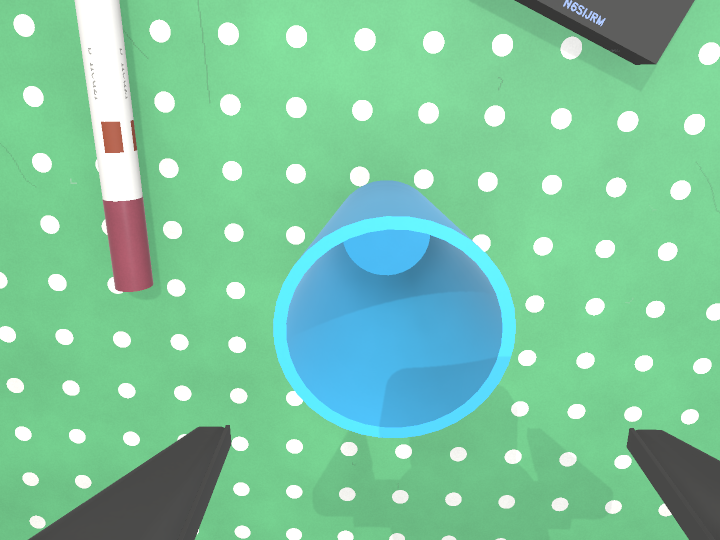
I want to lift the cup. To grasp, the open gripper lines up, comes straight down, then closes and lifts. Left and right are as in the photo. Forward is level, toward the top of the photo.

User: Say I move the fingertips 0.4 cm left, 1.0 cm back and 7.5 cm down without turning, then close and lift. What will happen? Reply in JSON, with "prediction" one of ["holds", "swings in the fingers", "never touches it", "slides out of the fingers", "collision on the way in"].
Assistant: {"prediction": "holds"}
